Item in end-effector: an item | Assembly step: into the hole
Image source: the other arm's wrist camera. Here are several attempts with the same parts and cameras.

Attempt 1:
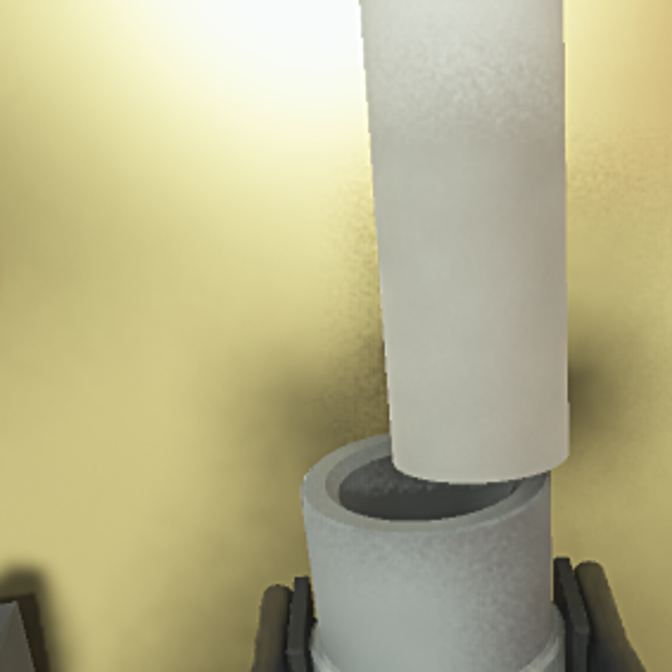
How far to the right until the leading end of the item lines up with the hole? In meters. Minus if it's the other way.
-0.007
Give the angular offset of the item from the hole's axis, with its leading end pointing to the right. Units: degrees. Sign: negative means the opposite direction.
0
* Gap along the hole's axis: 0.001 m

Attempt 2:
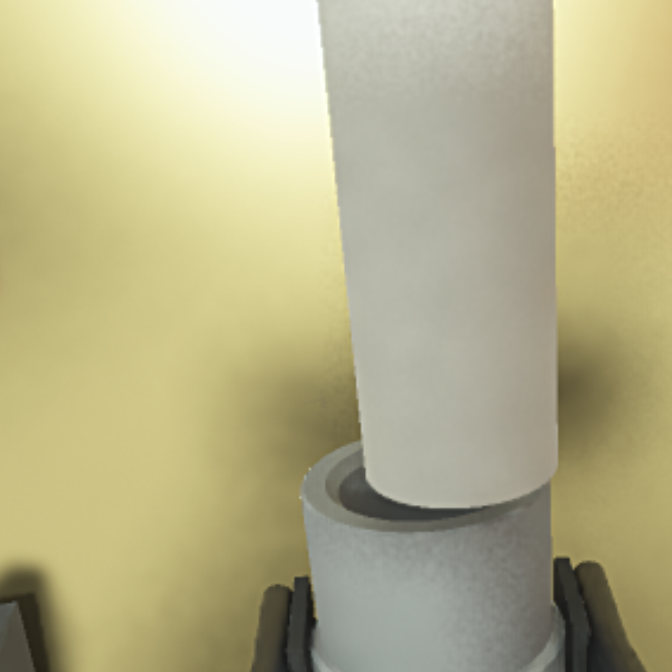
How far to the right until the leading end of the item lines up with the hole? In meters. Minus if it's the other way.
-0.004
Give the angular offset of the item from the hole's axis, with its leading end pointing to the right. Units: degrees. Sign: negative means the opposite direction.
0
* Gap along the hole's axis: 0.005 m

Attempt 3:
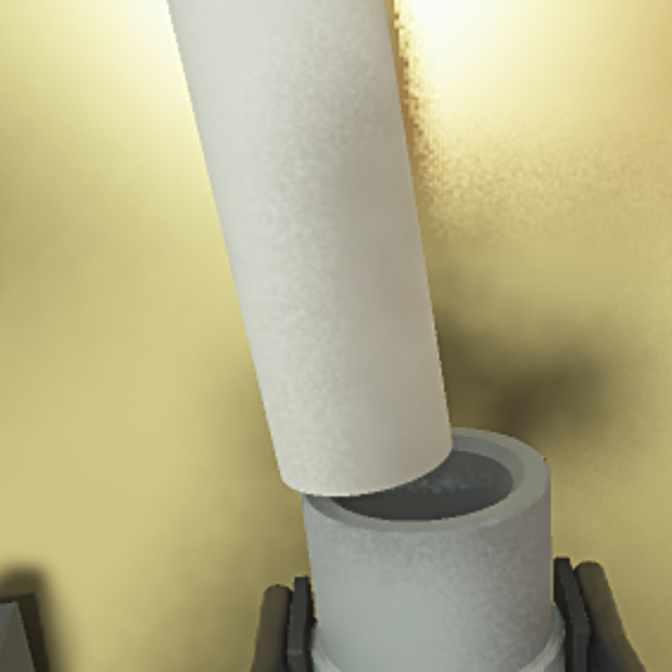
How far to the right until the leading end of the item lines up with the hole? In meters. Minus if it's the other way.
0.007
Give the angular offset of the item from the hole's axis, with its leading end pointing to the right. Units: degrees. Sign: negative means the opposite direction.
5
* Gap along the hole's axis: 0.002 m

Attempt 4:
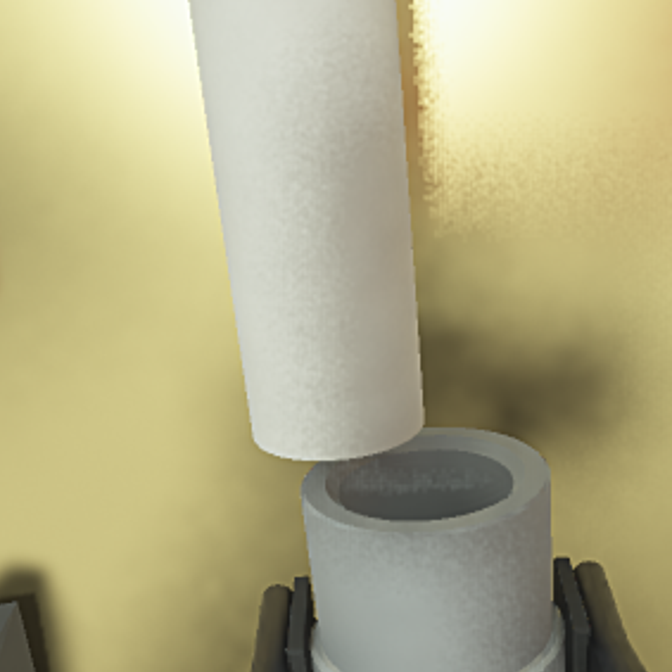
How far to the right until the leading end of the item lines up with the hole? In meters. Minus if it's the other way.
0.010
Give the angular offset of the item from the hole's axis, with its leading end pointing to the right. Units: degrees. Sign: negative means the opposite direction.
0
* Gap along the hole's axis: 0.005 m

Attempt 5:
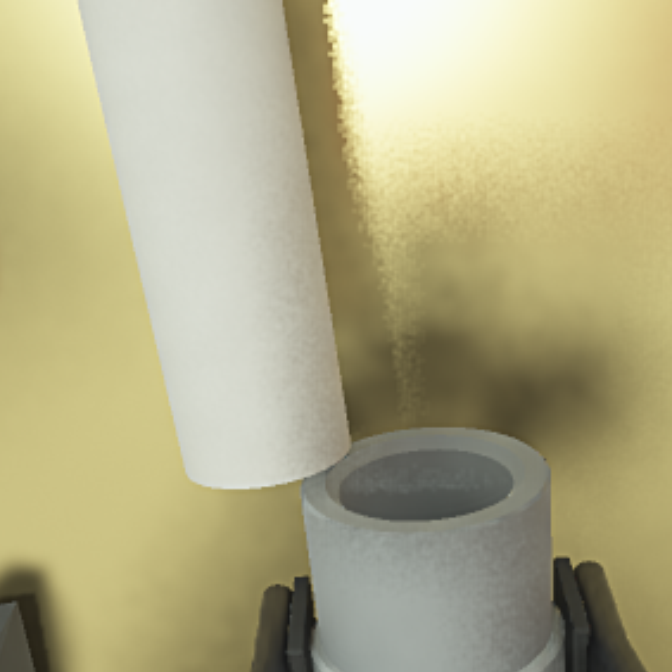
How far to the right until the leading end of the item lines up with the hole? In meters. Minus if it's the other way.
0.019
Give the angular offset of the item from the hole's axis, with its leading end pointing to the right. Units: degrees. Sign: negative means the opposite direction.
2
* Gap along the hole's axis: 0.001 m

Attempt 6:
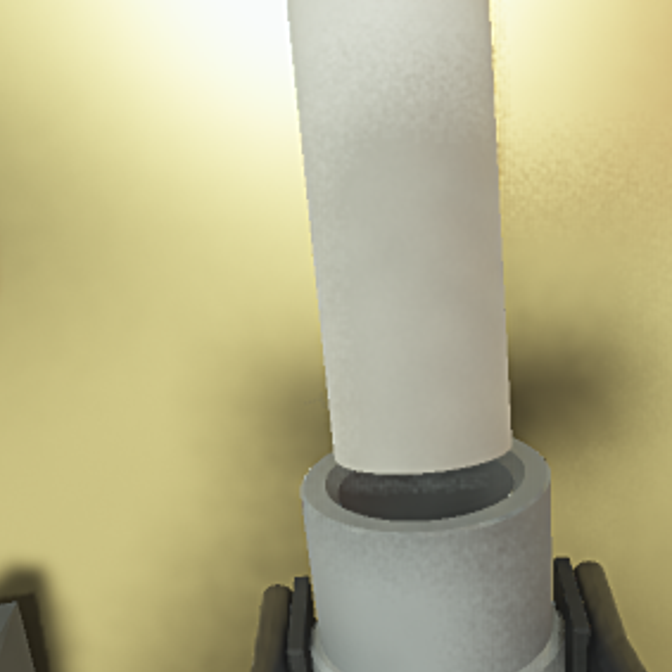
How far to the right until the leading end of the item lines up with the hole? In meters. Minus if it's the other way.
0.000
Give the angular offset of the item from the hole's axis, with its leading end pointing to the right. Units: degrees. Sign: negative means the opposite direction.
0
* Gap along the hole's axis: 0.003 m

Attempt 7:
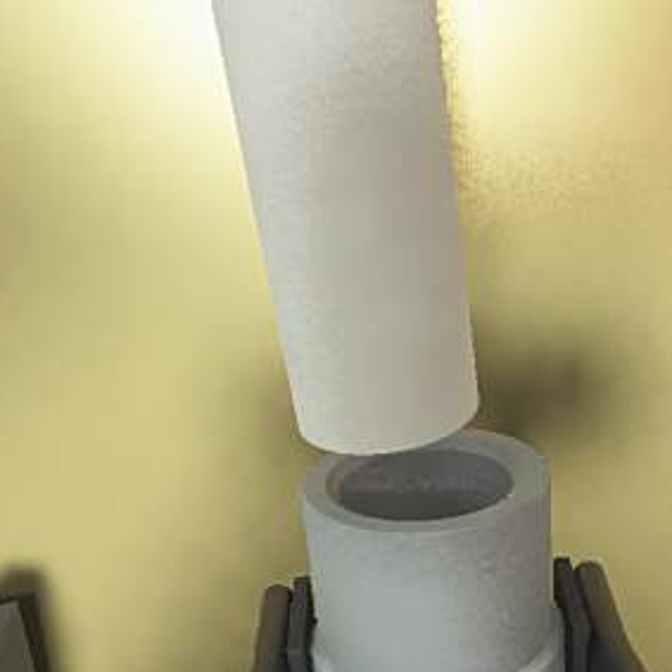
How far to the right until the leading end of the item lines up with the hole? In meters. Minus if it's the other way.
0.004
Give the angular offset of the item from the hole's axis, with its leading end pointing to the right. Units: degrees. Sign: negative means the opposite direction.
3
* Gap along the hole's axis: 0.009 m
